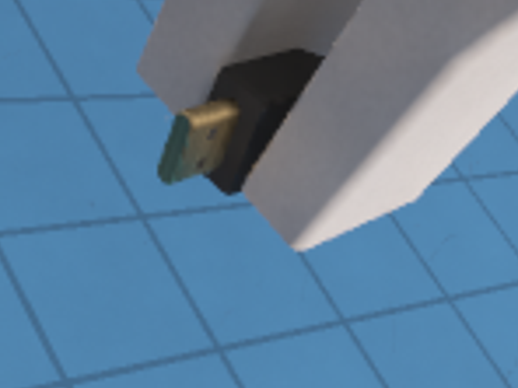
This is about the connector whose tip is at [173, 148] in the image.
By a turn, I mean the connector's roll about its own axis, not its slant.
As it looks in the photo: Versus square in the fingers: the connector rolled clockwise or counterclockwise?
counterclockwise
